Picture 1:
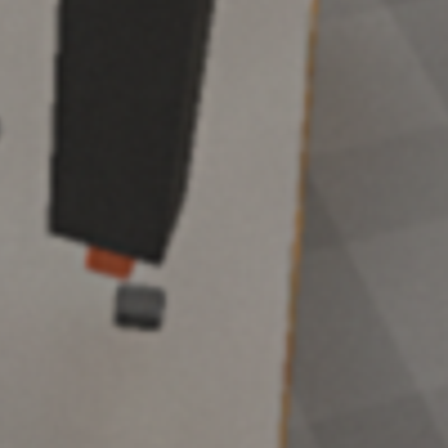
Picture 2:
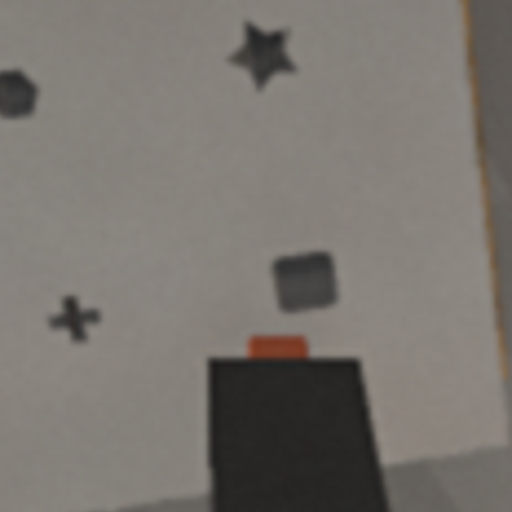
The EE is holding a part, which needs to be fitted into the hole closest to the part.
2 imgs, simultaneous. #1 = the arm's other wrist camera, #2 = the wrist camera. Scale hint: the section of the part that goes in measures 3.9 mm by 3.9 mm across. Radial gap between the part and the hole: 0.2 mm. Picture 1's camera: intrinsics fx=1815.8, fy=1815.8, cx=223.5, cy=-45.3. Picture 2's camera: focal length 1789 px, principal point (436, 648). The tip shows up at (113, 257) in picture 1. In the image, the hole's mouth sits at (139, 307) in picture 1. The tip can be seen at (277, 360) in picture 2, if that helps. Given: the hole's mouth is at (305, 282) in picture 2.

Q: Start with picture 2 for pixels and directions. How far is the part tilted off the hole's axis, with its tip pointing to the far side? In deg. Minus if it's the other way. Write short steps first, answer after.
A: If it were straight, the part would be seen about 30° from end-on
It's seen about 28° from end-on
Its tail end leans 30 - 28 = 2° to the near side, so its tip points to the far side
=> 2
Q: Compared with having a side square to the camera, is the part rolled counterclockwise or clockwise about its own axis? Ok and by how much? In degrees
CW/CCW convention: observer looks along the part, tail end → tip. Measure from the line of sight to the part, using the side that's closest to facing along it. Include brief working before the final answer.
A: Across its tip, its midline runs from (247, 360) to (307, 360)
Square to the camera, that would run from (247, 363) to (306, 357)
So it's rolled about 7° clockwise
=> clockwise, 7 deg
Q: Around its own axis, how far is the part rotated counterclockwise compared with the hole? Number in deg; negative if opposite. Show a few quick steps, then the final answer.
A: Across its tip, its midline runs from (247, 360) to (307, 360)
Matched to the hole, that would run from (248, 365) to (306, 355)
So it's rolled about 11° clockwise
=> -11
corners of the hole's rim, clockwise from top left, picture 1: (117, 282), (167, 287), (161, 333), (111, 327)
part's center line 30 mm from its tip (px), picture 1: (135, 29)
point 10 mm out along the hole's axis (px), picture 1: (144, 248)
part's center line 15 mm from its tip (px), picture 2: (291, 480)
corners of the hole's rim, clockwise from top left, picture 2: (268, 259), (331, 249), (341, 305), (279, 315)
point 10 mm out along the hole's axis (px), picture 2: (313, 354)
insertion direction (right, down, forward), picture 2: [-0.11, -0.62, 0.77]
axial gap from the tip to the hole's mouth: 9.0 mm
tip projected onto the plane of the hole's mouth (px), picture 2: (271, 295)
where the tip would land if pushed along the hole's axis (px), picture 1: (110, 309)
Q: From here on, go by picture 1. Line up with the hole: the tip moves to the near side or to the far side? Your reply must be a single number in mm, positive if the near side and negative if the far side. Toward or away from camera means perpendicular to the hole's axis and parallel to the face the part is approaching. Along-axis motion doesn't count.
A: -0.4
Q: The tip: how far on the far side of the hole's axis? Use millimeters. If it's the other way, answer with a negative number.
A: -0.4
